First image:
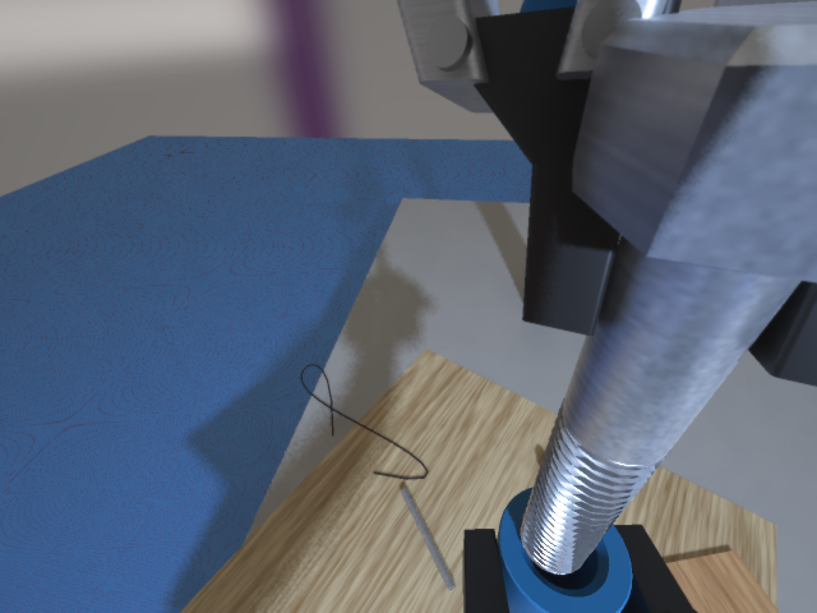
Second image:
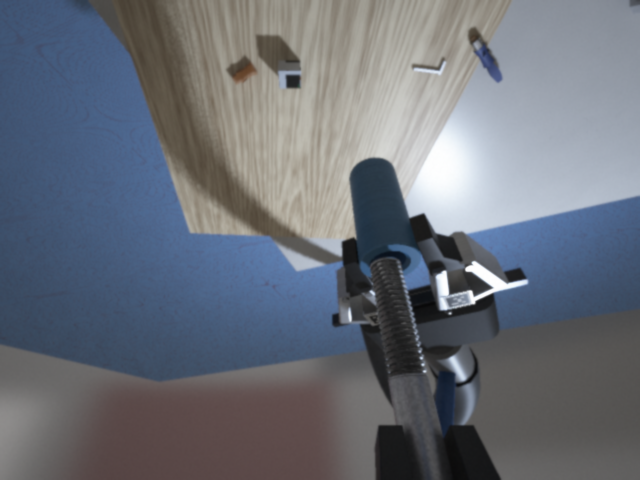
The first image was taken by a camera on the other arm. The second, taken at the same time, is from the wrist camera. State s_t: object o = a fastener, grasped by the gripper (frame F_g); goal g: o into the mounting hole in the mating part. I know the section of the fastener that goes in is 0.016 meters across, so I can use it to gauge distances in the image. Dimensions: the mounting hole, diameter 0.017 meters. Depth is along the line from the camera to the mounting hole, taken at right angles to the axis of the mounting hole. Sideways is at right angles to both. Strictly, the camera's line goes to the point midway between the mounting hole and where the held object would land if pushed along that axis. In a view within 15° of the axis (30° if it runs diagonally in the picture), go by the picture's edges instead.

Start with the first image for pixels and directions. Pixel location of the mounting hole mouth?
(562, 545)
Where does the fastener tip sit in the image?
(551, 538)
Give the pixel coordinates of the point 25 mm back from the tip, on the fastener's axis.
(574, 495)
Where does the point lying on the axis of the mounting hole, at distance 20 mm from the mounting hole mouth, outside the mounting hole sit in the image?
(579, 505)
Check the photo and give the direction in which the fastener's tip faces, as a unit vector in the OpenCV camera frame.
[0.06, 0.76, 0.64]
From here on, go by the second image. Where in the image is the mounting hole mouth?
(390, 263)
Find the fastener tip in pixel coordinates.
(384, 264)
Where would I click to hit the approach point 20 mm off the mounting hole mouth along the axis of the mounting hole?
(397, 298)
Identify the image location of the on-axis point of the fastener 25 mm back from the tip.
(394, 311)
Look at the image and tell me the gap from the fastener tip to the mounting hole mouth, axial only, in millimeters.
0.7
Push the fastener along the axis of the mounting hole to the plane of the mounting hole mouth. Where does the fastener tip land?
(384, 263)
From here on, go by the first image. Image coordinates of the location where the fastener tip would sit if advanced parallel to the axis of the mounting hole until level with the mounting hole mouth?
(551, 539)
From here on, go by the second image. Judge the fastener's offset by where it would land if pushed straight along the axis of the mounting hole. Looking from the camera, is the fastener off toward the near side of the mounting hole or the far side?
Near side
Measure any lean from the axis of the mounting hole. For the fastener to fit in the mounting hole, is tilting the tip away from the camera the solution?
Yes
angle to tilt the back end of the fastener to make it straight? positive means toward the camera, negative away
+5°
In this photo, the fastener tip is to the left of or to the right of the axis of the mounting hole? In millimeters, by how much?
2.6 mm left
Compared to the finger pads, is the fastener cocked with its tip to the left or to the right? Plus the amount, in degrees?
2 deg left
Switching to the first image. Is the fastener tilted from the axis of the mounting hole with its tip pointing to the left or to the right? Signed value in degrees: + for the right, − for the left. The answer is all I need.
-2
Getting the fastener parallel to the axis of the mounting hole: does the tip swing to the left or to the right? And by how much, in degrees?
2 deg right
